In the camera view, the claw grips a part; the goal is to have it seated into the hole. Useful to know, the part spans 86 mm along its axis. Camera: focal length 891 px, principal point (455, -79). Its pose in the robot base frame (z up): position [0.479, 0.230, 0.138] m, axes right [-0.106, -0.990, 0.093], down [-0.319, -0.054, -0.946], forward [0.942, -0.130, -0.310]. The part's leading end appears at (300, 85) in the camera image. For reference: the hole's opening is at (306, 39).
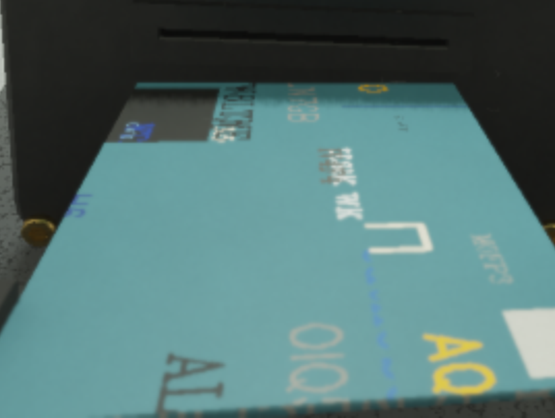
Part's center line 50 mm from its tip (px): (308, 211)
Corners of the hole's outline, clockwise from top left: (164, 30), (443, 40), (442, 47), (164, 37)
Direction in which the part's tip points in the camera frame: [-0.19, -0.12, 0.98]
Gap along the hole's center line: 18.0 mm
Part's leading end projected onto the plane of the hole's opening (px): (306, 39)
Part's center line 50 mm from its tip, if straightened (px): (277, 289)

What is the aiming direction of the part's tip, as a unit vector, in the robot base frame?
[0.98, 0.06, -0.21]

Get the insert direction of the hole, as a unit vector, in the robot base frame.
[1.00, 0.00, 0.00]

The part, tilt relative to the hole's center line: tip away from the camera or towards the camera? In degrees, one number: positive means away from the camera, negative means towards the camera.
12.1

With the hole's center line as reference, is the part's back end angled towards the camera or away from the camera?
Towards

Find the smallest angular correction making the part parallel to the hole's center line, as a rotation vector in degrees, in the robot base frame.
[0, -12, -4]
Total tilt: 12.5 degrees
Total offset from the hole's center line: 0.1 mm
